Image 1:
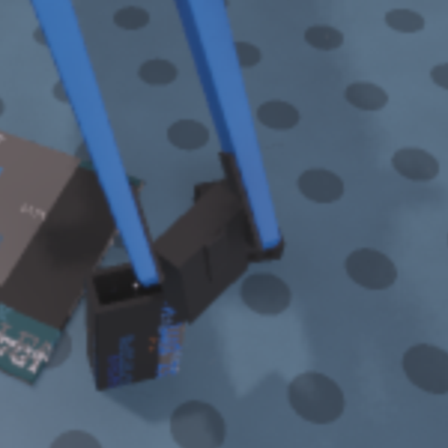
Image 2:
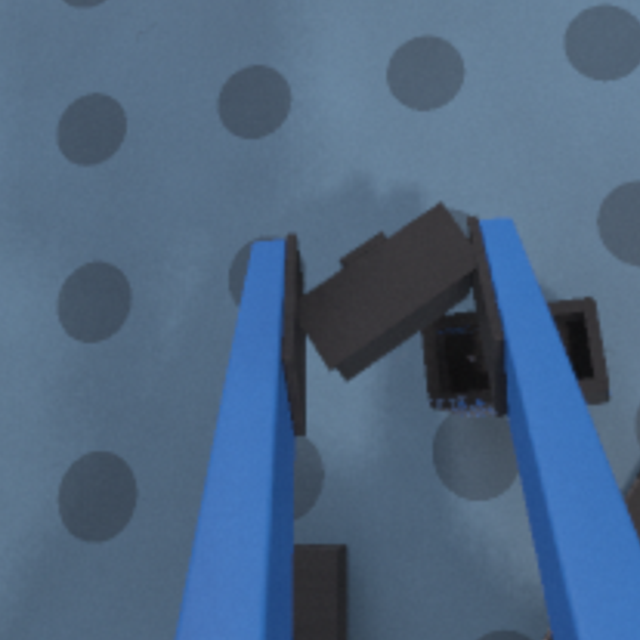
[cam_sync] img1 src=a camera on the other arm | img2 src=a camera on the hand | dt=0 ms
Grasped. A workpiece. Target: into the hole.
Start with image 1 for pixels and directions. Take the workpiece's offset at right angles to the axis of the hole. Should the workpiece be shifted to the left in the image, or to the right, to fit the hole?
It should be shifted to the left.

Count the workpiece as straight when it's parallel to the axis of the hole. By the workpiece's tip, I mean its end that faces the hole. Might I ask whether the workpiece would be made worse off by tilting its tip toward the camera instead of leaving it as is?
No

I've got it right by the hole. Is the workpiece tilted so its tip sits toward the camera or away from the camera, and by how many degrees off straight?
Tip away from the camera, 4°

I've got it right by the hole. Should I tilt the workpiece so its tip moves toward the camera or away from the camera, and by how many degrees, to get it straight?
Tip toward the camera, 4°

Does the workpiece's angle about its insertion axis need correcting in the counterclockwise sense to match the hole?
No.

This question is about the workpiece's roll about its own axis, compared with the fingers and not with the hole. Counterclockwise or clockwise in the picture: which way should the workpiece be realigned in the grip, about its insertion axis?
clockwise

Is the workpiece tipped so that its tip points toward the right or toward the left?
Its tip points toward the right.
